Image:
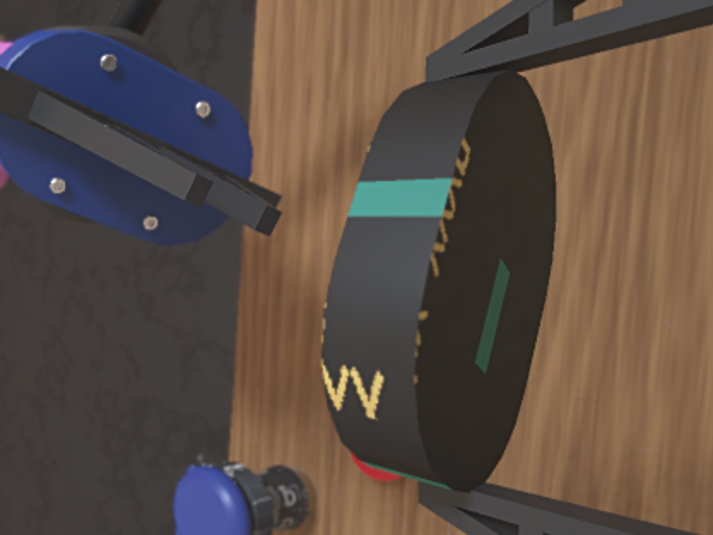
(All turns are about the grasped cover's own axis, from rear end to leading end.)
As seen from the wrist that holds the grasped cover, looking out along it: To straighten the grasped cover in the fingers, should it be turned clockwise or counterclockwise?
Counterclockwise

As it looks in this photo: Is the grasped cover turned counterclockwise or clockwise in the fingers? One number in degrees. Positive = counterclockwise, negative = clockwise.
-23.6
